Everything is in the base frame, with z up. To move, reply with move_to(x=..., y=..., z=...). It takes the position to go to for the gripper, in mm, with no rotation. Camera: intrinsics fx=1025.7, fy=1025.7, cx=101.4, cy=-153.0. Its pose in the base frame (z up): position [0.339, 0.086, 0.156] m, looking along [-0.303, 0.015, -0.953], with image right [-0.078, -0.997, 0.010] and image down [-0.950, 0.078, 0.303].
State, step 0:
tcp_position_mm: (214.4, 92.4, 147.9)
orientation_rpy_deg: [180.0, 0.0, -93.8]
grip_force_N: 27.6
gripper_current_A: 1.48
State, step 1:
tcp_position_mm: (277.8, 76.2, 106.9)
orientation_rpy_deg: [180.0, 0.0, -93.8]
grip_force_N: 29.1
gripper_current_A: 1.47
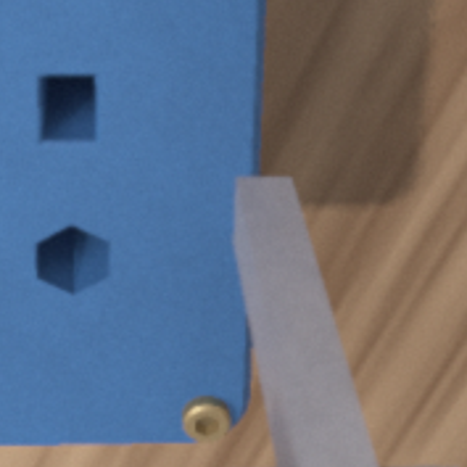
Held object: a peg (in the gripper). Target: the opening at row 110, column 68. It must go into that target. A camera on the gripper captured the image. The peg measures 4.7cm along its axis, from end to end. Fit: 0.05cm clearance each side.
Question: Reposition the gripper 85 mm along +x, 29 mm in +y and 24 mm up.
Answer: move_to(x=362.8, y=105.2, z=130.9)

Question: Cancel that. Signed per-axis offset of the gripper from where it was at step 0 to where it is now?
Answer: (63.4, -16.2, -41.0)
